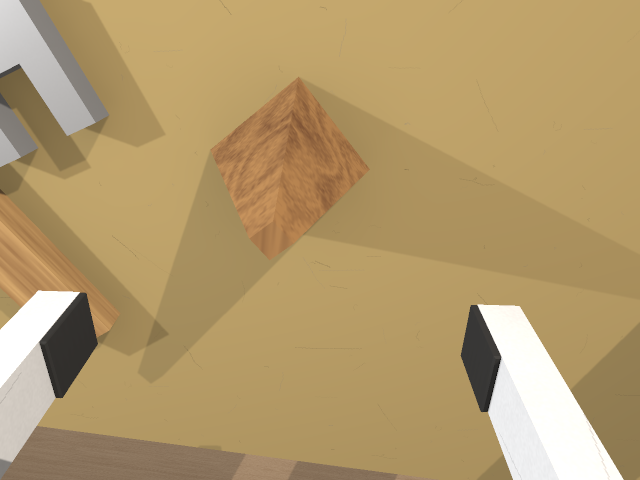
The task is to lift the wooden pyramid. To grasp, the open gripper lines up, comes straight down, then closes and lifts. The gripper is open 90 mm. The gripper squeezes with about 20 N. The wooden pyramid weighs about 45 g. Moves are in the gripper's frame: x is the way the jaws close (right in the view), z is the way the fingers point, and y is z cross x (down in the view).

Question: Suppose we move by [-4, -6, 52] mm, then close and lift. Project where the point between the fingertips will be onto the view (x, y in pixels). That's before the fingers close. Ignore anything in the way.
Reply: [281, 213]

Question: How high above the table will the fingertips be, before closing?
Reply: 56 mm

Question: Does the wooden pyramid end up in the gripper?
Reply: Yes

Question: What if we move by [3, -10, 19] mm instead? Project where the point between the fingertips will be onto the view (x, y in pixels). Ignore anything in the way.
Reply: [295, 252]

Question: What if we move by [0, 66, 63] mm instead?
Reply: [294, 362]

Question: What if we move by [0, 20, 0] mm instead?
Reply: [279, 387]

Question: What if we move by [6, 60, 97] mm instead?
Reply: [311, 304]

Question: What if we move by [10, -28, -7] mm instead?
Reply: [323, 233]

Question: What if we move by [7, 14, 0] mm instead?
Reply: [307, 370]

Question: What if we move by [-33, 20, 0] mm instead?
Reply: [152, 382]

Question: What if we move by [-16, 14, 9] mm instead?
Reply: [224, 343]
